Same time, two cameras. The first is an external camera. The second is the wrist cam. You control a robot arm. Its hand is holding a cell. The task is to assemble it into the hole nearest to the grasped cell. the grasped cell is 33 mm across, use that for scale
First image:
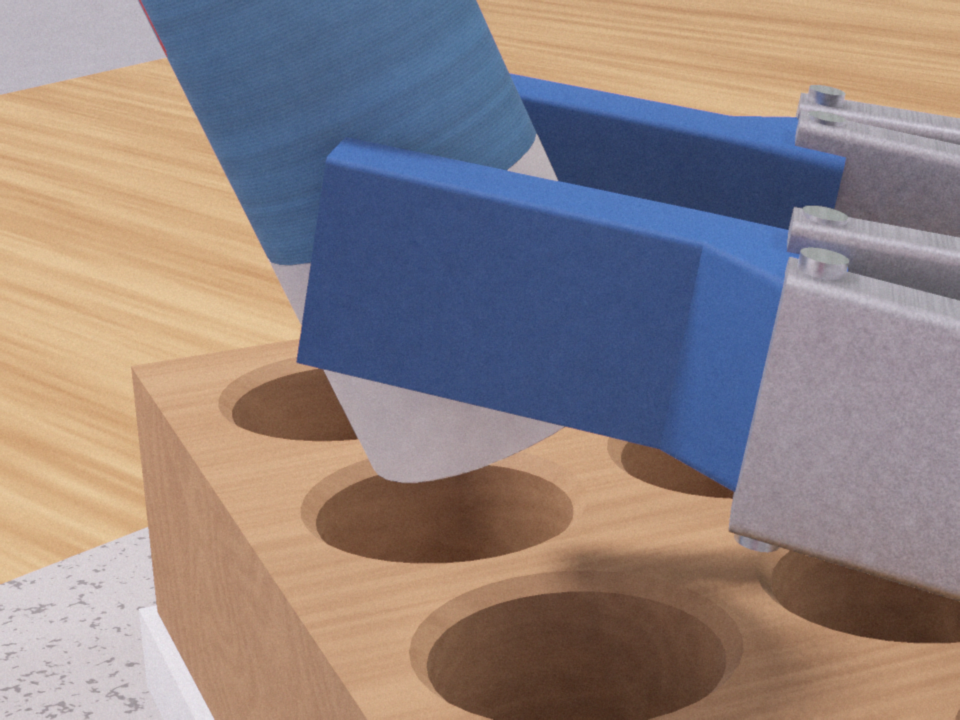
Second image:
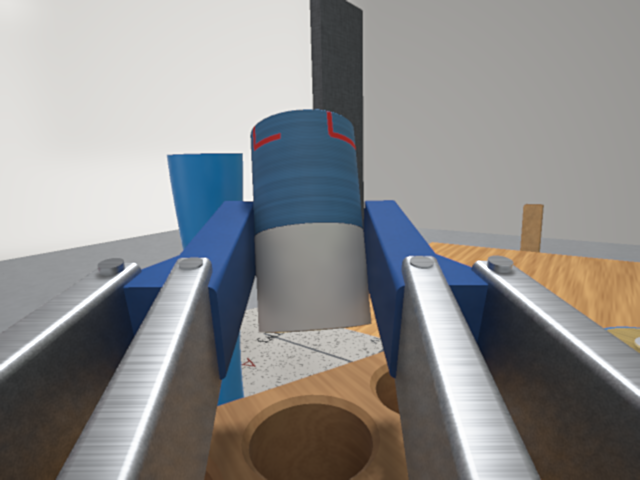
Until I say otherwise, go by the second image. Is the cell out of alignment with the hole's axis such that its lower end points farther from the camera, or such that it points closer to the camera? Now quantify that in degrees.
closer, 22 degrees

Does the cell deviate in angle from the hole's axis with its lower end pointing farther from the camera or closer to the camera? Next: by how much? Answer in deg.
closer, 22 degrees

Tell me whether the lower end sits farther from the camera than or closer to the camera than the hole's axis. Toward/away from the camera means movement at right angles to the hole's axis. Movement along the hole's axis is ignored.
farther

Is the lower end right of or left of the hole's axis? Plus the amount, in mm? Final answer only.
right, 2.4 mm

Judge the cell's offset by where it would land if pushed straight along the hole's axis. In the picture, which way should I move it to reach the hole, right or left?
left
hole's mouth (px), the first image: (575,643)
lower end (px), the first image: (503,407)
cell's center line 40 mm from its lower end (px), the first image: (354,96)
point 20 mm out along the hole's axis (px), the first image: (570,489)
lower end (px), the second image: (315,328)
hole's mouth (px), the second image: (310,434)
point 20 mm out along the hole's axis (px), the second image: (308,370)
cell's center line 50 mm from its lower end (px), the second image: (304,166)
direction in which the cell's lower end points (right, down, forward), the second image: [0.07, 0.98, -0.18]
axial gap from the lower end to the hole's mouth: 29.1 mm
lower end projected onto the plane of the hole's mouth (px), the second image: (318,416)
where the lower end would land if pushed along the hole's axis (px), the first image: (512,632)
